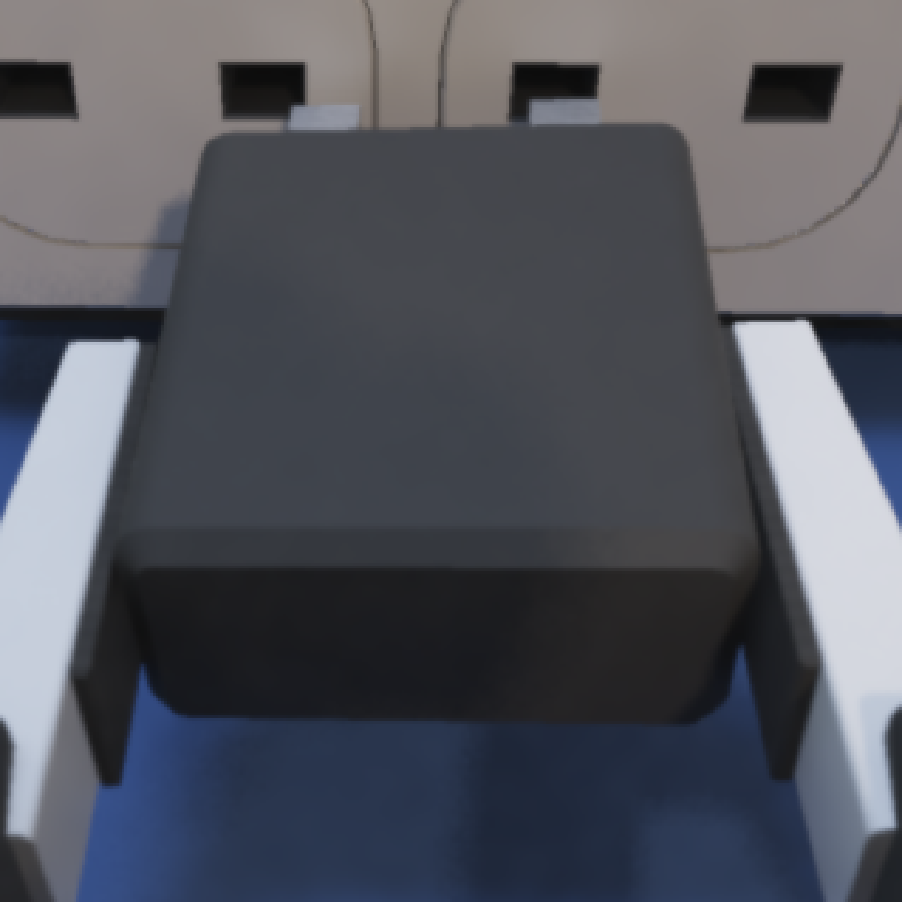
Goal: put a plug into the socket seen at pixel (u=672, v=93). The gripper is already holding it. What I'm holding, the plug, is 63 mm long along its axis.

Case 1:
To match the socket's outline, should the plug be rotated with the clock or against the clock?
with
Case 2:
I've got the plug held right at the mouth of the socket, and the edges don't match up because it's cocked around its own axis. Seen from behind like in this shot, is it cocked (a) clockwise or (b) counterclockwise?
b
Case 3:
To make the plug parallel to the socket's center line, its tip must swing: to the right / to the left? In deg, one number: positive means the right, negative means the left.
-2
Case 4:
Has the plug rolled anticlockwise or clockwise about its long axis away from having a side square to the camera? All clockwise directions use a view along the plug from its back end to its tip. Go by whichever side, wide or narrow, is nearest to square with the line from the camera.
anticlockwise
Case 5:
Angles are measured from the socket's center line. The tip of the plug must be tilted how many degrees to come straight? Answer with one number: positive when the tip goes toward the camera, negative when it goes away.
-3°
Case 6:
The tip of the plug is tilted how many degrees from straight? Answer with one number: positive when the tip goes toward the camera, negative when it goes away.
+3°
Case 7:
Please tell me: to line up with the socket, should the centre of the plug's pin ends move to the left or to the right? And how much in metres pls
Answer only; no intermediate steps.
right, 0.0210 m
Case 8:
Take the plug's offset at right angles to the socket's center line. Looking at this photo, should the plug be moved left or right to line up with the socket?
It should be moved right.
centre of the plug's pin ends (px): (444, 118)
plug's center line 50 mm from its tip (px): (435, 504)
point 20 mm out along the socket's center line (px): (702, 208)
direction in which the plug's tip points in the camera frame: [0.06, -0.74, 0.66]
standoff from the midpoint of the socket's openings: 0.0016 m
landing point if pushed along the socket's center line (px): (444, 109)
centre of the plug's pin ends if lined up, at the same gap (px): (674, 101)
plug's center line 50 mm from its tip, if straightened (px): (454, 473)
